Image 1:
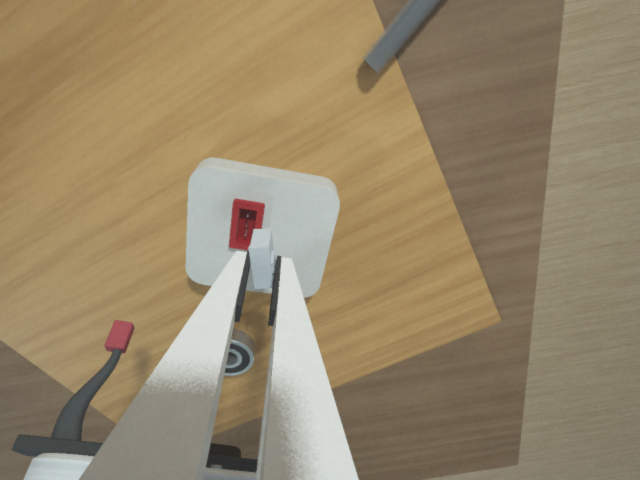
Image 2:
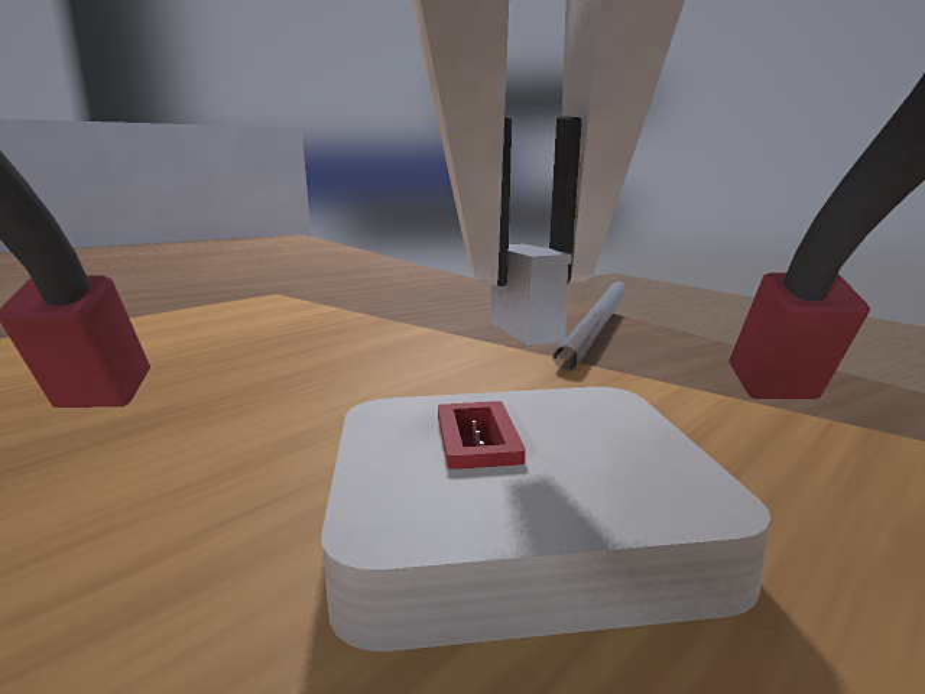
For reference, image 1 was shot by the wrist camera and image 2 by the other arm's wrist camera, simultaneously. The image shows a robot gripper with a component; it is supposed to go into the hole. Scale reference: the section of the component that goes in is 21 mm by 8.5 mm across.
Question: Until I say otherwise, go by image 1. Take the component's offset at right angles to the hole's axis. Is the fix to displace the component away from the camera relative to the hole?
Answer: Yes
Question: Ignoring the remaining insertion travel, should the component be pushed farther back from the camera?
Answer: Yes.
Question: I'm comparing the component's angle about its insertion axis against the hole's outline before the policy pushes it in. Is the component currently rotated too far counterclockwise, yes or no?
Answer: Yes.
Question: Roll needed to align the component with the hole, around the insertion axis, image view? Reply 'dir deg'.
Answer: cw 13.3
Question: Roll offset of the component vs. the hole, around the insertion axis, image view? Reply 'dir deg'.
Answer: ccw 13.3
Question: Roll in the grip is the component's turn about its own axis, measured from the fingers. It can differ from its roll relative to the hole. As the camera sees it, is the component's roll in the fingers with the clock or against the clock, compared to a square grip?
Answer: against the clock
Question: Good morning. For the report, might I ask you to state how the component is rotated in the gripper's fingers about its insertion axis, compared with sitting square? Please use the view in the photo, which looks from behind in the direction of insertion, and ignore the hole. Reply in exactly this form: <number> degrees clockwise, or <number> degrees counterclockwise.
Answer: 13.3 degrees counterclockwise
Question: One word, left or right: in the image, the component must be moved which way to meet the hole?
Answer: left
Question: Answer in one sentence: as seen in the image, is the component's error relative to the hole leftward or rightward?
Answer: Its error is rightward.
